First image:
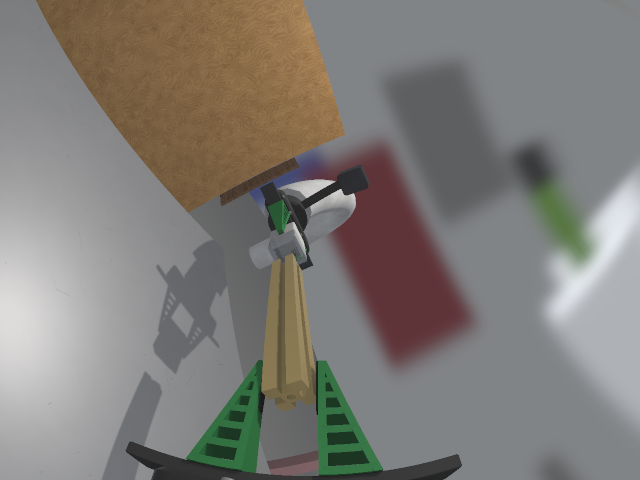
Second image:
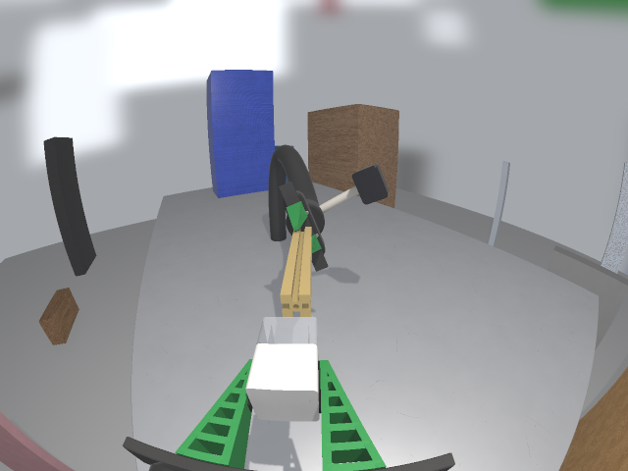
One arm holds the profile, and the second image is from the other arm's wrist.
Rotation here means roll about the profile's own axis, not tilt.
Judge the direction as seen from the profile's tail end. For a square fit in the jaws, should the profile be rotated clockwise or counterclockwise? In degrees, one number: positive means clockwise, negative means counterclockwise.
21
